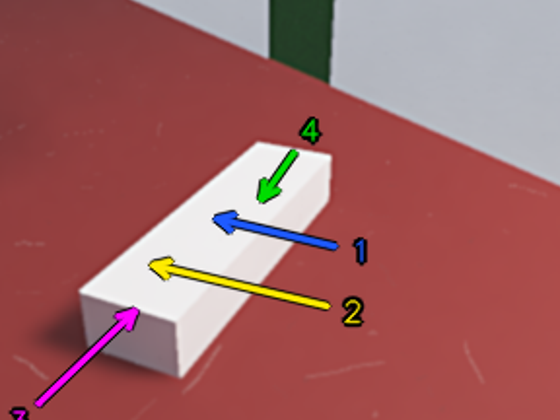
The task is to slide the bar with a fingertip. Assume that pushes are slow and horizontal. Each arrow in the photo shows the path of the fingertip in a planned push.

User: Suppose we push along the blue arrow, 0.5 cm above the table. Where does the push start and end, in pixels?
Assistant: From (334, 246) to (217, 218)

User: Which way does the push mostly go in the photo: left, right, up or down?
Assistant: left

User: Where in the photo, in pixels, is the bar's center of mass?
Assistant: (227, 237)

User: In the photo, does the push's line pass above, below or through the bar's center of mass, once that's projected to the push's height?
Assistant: Above it

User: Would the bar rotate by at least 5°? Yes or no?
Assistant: Yes
